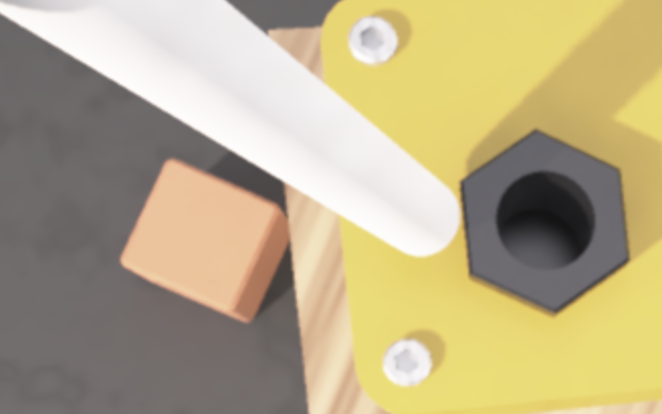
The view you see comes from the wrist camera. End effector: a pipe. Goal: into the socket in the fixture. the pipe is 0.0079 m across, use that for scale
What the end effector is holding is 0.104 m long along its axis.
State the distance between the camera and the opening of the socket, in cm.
13.9 cm
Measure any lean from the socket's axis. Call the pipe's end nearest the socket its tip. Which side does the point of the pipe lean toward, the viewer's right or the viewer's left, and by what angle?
The viewer's right, 15°
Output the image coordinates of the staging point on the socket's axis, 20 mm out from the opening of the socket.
(558, 179)
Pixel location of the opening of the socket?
(545, 220)
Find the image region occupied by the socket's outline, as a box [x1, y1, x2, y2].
[495, 171, 595, 269]
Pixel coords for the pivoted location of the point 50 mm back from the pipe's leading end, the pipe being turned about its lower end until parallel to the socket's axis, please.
(390, 69)
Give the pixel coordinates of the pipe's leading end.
(421, 216)
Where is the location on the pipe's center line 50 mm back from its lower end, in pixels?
(187, 50)
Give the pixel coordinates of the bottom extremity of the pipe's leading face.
(421, 255)
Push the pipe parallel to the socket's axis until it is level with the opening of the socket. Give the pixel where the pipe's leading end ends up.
(422, 222)
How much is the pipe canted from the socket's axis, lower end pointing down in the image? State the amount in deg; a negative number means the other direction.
+1
